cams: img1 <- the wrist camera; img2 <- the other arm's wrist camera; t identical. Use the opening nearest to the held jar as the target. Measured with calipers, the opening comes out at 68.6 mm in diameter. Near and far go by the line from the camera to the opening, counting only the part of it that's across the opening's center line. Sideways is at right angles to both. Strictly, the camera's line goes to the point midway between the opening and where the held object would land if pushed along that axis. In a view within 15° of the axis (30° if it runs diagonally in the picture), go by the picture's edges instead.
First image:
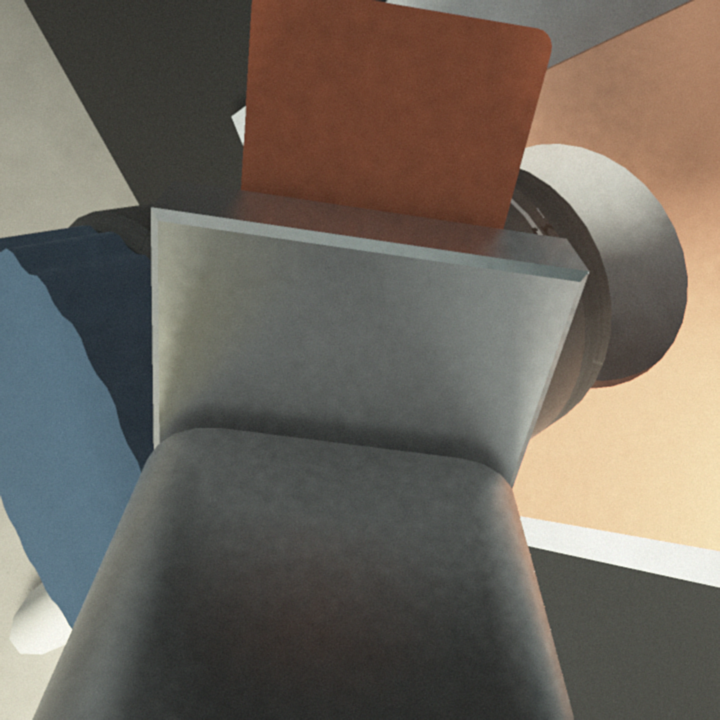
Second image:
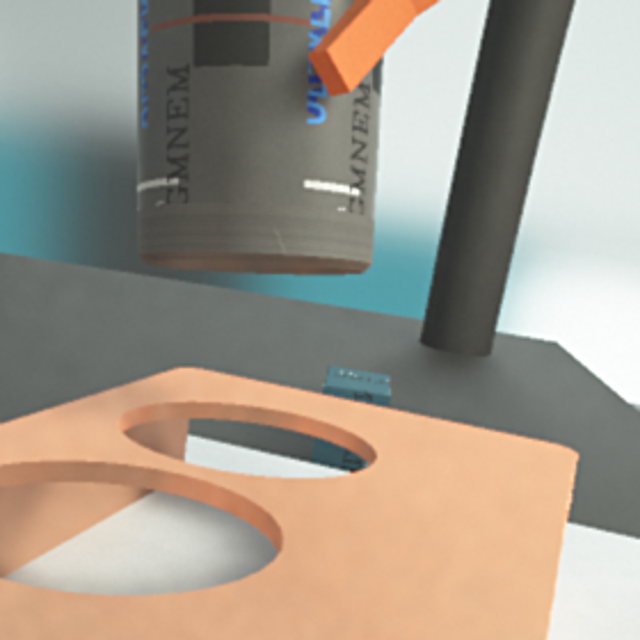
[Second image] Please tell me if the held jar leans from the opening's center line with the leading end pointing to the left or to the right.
Right
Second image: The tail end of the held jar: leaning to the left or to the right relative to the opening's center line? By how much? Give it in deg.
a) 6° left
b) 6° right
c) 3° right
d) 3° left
a
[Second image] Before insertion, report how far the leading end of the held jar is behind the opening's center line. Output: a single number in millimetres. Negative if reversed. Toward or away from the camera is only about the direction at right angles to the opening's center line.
12
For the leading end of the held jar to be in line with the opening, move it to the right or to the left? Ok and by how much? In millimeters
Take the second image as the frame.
4 mm right
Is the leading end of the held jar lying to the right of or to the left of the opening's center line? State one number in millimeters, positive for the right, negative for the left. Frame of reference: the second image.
-4
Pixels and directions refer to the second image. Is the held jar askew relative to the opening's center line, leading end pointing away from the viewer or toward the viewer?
Toward
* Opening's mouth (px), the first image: (557, 274)
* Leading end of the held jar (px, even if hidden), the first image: (482, 301)
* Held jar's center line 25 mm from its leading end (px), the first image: (409, 329)
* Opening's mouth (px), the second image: (249, 435)
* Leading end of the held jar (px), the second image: (255, 268)
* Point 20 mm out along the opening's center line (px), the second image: (258, 360)
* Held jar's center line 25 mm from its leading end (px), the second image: (258, 165)
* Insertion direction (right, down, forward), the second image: [-0.14, 0.92, 0.36]
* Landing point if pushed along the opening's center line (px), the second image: (236, 422)
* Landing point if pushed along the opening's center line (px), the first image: (581, 241)
